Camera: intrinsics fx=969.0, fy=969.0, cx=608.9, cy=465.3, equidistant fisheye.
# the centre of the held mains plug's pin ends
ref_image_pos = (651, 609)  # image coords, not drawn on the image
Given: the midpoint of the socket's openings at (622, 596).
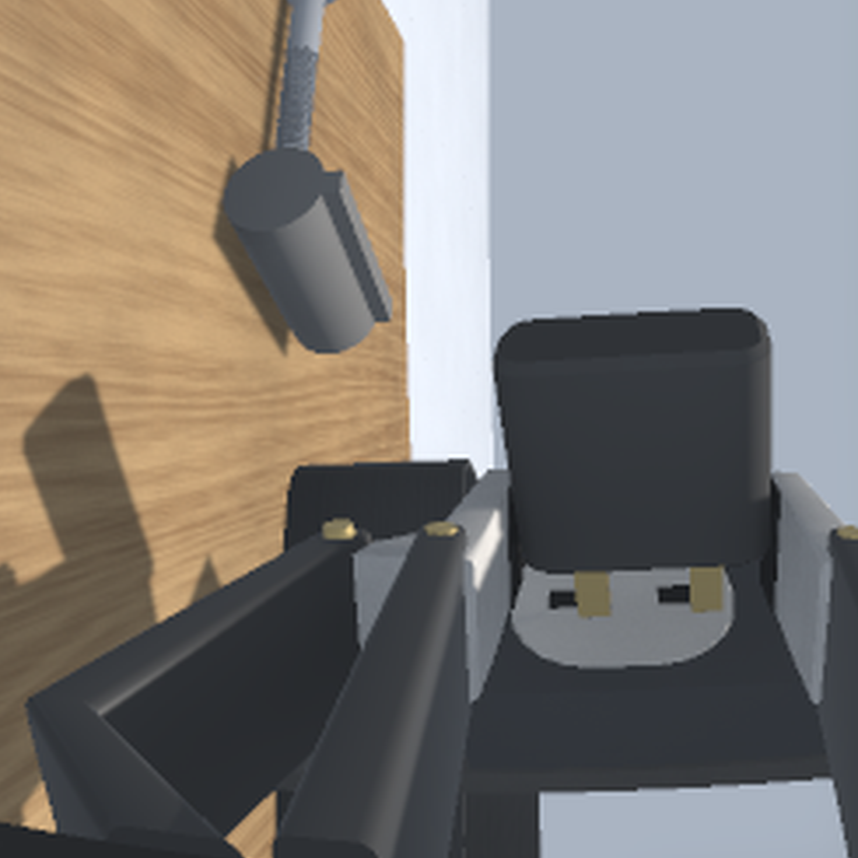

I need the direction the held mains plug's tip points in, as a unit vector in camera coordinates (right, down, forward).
[0.08, 0.83, 0.55]
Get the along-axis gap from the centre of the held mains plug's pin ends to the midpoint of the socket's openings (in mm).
1.0
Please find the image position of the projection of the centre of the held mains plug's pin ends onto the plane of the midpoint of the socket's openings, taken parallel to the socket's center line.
(651, 613)
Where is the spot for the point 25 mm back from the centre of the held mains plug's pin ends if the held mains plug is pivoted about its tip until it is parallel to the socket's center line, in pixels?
(651, 513)
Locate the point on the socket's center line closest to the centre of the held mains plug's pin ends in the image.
(621, 593)
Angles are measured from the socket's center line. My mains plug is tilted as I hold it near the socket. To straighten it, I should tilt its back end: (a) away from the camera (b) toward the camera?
b
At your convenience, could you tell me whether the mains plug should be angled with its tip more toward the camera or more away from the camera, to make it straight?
Away
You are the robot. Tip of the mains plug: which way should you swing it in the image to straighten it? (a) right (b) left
b
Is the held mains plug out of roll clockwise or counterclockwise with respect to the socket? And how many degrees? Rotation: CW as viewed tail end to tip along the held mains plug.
2.5° clockwise
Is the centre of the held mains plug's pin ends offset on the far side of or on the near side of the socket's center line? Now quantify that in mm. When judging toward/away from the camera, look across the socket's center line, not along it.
4.6 mm to the near side
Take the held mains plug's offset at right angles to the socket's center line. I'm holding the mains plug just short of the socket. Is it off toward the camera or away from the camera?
It's off toward the camera.
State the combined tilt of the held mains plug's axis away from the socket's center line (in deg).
5.5
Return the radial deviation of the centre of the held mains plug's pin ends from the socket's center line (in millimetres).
7.4
